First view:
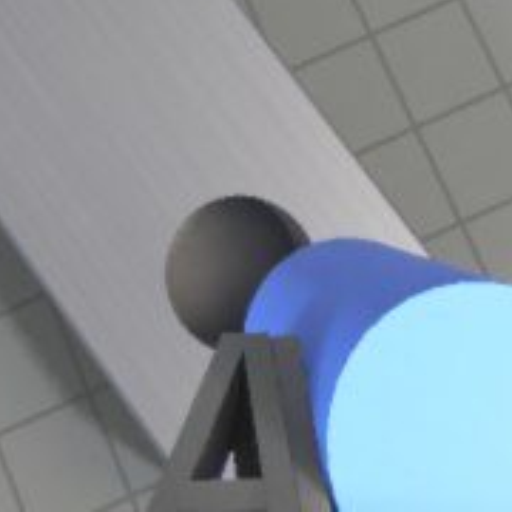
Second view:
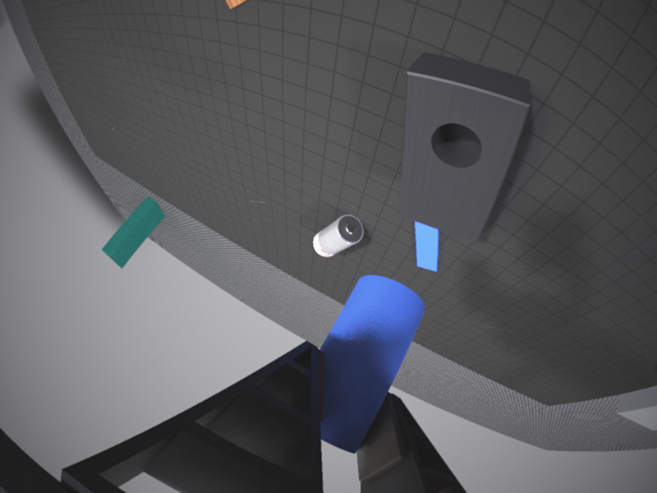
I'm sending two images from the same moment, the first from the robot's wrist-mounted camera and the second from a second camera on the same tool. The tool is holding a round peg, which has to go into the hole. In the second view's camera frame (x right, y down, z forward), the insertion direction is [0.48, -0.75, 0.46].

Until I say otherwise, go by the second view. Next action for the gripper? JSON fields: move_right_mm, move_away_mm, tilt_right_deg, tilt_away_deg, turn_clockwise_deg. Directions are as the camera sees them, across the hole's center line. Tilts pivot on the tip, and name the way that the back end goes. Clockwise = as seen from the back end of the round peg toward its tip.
{"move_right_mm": 0.6, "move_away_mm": 0.1, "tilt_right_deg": 0, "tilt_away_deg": 0, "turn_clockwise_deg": 0}
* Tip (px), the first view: (353, 352)
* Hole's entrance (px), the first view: (242, 275)
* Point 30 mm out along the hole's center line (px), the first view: (270, 296)
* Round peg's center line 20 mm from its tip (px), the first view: (401, 387)
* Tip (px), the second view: (390, 297)
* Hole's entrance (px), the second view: (456, 146)
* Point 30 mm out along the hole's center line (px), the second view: (440, 186)
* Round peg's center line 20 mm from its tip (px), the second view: (361, 355)
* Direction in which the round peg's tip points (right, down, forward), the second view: [0.48, -0.75, 0.46]
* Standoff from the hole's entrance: 82.3 mm
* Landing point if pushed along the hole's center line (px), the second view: (455, 145)
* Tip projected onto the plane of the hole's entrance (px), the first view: (245, 274)

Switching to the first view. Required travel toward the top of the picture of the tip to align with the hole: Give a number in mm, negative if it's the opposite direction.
-0.2
